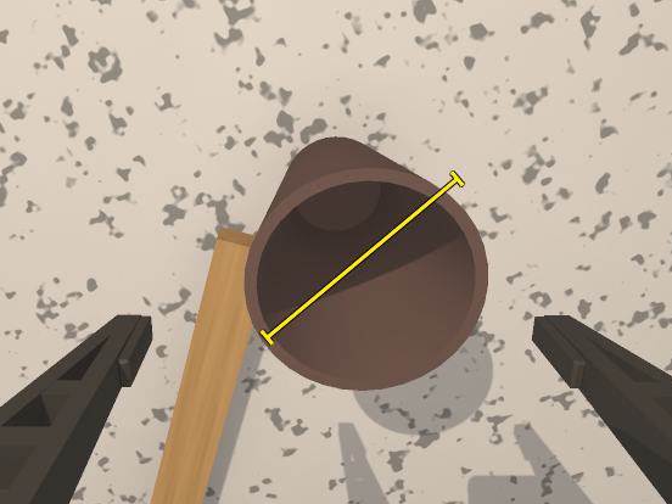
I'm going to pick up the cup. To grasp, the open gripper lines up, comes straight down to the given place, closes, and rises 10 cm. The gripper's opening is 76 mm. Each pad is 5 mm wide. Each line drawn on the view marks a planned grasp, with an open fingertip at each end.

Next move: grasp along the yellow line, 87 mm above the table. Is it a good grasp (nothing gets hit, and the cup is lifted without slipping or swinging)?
Yes.
